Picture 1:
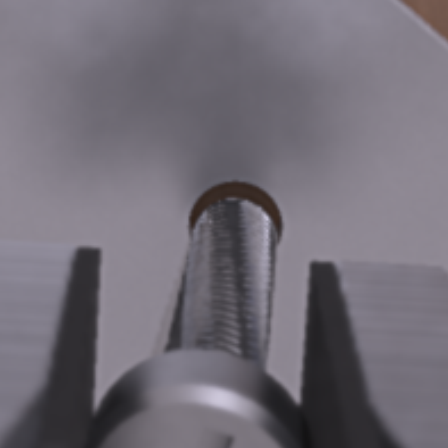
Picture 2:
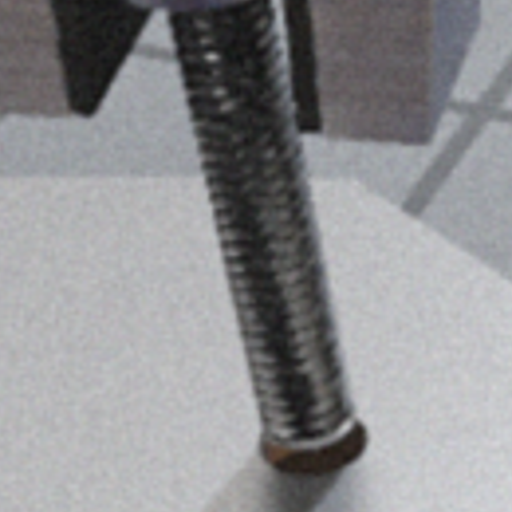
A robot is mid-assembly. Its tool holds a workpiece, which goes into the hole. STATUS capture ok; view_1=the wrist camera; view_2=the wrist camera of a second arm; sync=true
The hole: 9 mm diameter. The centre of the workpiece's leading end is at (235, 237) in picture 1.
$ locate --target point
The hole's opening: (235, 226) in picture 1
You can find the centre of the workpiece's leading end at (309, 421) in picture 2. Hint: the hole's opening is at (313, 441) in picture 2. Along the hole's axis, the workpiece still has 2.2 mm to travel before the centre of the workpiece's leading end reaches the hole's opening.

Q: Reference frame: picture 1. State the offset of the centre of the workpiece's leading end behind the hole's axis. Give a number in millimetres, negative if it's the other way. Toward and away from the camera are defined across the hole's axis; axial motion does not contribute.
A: 0
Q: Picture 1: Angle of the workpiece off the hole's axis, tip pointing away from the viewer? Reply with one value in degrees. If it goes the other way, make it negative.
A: 1
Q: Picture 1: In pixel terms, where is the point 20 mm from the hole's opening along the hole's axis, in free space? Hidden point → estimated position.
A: (242, 311)
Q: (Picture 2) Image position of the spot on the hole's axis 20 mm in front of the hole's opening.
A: (289, 237)
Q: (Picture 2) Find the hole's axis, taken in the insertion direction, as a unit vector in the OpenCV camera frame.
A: [0.01, 0.78, 0.63]
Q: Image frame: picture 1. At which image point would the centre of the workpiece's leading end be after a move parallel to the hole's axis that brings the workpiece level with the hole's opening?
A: (234, 228)
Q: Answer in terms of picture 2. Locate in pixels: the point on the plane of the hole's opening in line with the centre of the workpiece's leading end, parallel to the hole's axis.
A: (311, 443)
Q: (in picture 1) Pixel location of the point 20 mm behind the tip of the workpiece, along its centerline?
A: (221, 323)
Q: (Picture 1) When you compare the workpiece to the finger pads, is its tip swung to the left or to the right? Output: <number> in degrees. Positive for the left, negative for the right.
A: -5
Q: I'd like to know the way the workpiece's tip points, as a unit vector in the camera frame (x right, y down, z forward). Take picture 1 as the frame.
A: [0.13, -0.18, 0.98]
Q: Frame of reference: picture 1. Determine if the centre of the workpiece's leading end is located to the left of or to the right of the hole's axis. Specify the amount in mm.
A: 0 mm
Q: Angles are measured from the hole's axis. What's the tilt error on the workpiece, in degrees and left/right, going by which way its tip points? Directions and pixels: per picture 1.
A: 5° right
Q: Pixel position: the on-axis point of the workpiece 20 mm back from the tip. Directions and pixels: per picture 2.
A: (264, 213)
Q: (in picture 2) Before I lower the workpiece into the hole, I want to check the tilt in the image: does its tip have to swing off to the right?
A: No
